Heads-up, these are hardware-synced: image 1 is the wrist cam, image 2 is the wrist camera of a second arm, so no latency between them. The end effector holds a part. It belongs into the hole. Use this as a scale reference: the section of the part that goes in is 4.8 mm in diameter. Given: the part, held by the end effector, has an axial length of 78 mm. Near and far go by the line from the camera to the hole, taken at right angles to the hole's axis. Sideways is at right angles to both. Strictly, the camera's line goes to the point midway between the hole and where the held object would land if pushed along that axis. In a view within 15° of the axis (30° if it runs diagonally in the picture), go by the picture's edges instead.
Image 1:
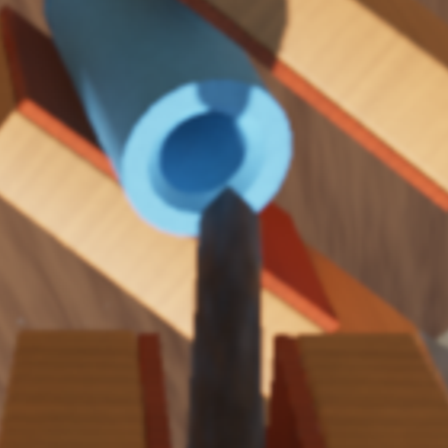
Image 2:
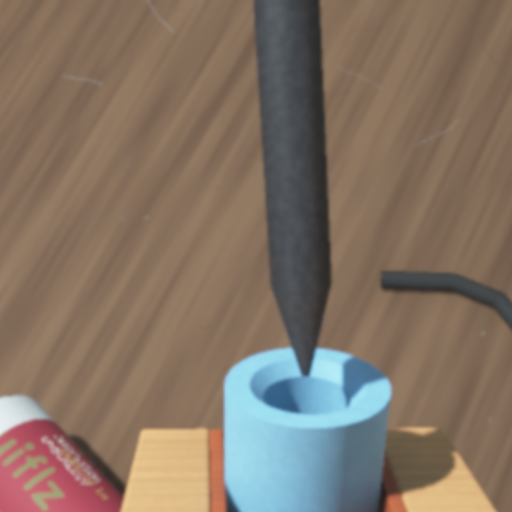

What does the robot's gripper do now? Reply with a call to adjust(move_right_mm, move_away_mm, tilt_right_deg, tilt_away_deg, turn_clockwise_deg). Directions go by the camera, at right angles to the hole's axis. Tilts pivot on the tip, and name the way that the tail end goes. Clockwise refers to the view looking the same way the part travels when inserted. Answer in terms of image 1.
adjust(-0.4, -2.1, 11, 16, 0)
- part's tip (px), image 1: (229, 189)
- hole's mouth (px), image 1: (206, 160)
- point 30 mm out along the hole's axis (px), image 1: (327, 381)
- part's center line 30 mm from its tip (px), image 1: (227, 366)
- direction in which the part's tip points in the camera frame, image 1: [0.08, -0.56, 0.82]
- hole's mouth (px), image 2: (307, 385)
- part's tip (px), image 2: (306, 375)
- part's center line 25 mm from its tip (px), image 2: (288, 34)
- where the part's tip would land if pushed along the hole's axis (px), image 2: (304, 397)
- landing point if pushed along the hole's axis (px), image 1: (222, 176)
